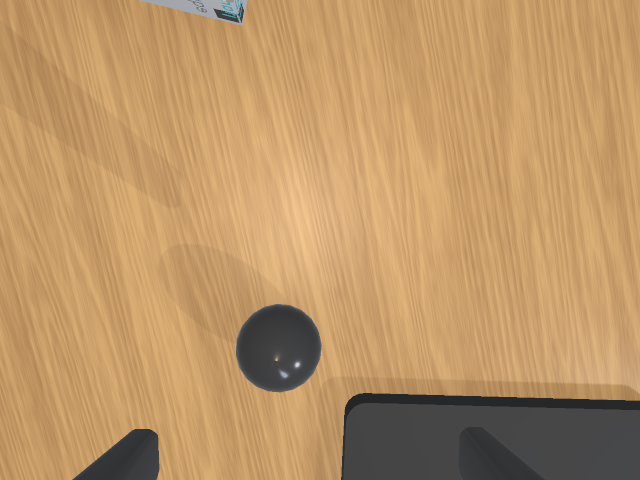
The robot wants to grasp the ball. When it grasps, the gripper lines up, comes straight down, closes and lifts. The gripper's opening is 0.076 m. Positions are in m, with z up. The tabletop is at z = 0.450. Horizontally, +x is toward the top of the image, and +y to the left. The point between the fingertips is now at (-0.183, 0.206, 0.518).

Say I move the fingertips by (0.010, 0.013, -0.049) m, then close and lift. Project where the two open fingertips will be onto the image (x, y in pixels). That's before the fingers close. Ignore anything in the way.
(172, 343) and (378, 343)

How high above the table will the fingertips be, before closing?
0.019 m

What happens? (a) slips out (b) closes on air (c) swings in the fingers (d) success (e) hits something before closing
d

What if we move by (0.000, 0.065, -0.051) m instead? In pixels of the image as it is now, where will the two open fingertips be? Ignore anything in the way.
(33, 369) and (237, 368)

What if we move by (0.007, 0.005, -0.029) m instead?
(175, 375) and (410, 375)

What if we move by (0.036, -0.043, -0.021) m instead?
(327, 292) and (580, 292)

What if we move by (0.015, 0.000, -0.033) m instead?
(194, 346) and (424, 346)

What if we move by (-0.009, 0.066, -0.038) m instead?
(6, 410) and (229, 409)
